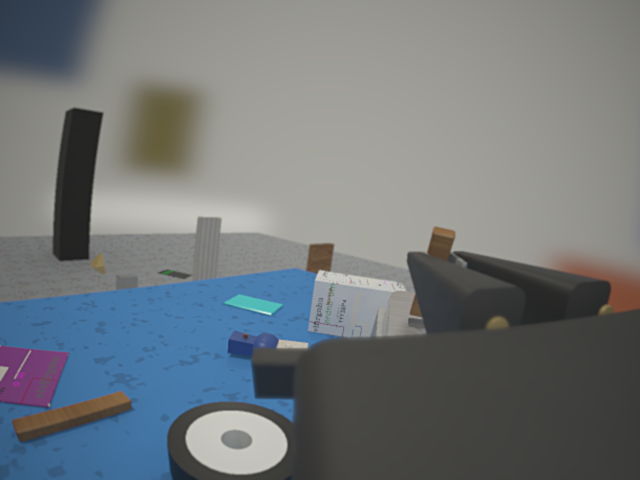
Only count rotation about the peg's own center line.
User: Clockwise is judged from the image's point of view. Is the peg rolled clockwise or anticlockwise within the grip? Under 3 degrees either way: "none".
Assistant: clockwise
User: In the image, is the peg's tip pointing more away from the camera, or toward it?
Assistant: away
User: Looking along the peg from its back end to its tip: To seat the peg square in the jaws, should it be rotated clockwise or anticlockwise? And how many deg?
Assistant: anticlockwise, 20 degrees
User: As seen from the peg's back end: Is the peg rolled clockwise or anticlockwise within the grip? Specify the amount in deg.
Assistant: clockwise, 20 degrees
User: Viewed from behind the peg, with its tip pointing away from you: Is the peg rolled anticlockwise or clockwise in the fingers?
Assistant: clockwise
